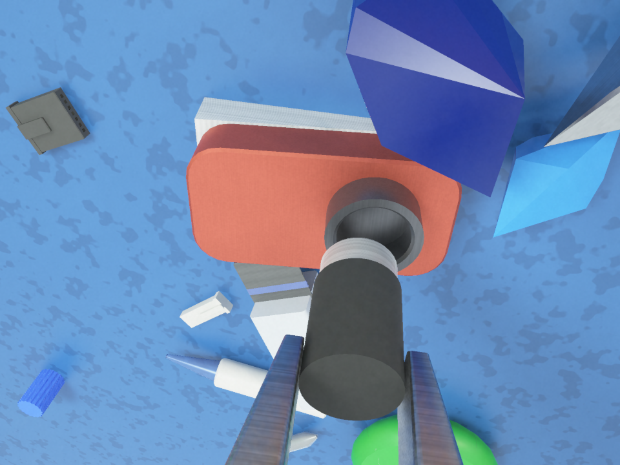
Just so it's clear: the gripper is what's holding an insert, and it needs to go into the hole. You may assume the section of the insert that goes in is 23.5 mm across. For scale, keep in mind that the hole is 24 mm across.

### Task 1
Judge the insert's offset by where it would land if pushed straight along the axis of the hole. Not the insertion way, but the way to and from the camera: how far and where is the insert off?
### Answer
2.4 mm too far from the camera
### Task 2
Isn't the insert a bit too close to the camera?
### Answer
No
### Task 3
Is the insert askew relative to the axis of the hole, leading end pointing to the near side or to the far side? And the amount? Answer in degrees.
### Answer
far side, 1°
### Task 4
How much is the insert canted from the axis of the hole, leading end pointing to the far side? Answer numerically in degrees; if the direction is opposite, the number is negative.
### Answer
1
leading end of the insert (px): [358, 266]
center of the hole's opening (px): [373, 240]
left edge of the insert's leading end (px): [322, 265]
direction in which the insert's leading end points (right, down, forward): [0.11, -0.60, 0.79]
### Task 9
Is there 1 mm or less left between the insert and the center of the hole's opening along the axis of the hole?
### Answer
no
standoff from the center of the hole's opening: 9.8 mm
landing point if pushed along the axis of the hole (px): [358, 246]
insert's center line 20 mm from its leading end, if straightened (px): [358, 313]
